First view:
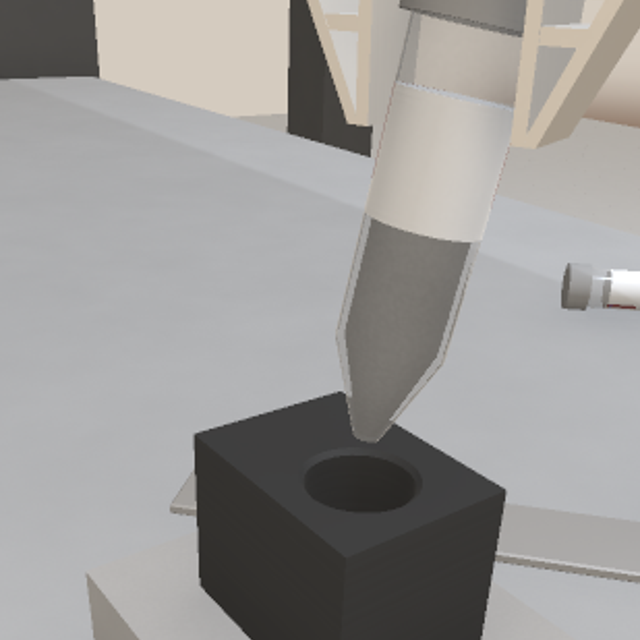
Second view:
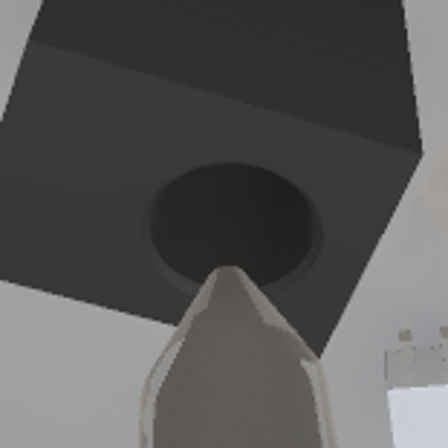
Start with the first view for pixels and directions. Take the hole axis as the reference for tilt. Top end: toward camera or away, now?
away
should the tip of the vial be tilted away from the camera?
yes
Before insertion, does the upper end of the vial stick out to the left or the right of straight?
right
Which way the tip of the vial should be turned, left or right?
It should be turned to the right.
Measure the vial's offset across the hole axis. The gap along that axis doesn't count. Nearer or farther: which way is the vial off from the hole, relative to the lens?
Farther
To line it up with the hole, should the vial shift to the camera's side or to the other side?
the camera's side
